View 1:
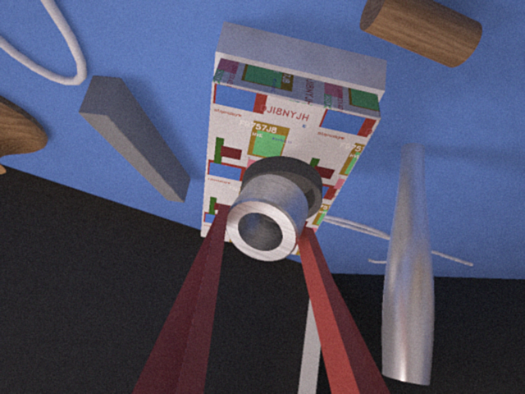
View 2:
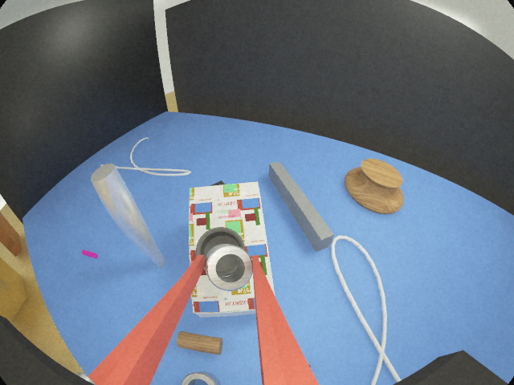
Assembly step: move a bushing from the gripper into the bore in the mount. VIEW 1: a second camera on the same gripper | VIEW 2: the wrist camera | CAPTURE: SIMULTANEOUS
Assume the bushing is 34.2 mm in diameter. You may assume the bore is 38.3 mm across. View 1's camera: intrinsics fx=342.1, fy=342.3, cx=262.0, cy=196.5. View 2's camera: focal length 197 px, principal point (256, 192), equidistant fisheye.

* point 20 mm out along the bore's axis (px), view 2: (216, 246)
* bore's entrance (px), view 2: (220, 250)
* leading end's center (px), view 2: (225, 264)
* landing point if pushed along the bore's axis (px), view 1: (277, 180)
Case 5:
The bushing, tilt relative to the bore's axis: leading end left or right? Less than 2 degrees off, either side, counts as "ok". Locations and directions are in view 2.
left
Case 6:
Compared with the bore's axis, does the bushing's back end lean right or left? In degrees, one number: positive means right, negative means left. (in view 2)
17
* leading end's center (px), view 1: (274, 205)
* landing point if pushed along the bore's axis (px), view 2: (227, 266)
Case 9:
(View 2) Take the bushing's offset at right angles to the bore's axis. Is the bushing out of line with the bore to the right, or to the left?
right
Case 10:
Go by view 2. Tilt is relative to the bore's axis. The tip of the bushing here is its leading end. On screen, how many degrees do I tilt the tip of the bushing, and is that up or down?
14°, down
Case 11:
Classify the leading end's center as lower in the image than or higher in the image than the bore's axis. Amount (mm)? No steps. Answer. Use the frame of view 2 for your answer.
14 mm lower
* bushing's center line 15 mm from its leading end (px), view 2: (228, 267)
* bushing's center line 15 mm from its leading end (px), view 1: (265, 222)
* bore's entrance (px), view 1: (280, 200)
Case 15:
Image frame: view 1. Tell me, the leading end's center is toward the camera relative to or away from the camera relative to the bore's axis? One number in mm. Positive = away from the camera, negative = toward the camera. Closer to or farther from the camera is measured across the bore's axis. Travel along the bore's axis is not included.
-16
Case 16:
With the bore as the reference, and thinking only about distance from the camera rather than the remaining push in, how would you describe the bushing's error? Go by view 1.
Closer to the camera than the target
